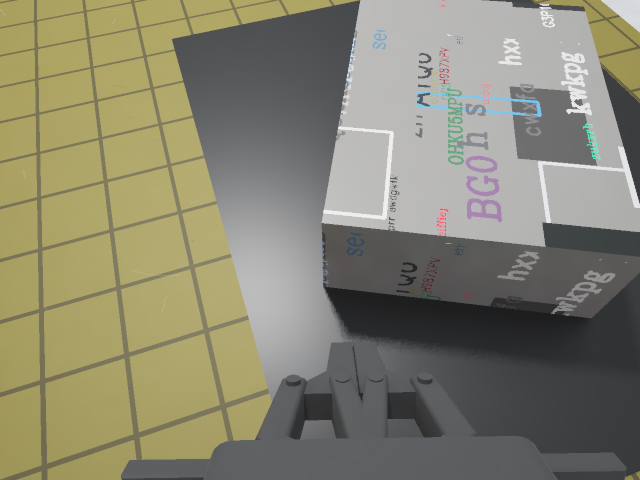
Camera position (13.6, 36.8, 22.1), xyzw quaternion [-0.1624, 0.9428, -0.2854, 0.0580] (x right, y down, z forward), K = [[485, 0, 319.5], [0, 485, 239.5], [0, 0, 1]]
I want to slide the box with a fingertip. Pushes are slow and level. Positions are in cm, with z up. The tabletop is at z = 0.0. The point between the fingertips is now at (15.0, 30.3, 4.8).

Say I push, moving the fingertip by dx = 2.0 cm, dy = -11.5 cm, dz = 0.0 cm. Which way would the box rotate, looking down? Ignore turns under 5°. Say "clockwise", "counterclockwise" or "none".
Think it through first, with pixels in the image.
The push goes from (352, 353) to (384, 133).
In the image, it goes mostly up.
The center of mass is at (462, 136). Projected to the push's height, it's at (471, 108).
The push's line passes left of the center of mass.
Pushing up, left of the center of mass, turns it clockwise.
Answer: clockwise

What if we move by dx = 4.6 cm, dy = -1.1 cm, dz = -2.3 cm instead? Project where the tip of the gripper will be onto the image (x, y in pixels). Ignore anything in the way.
(258, 316)

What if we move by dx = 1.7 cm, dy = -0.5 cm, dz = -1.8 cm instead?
(316, 344)
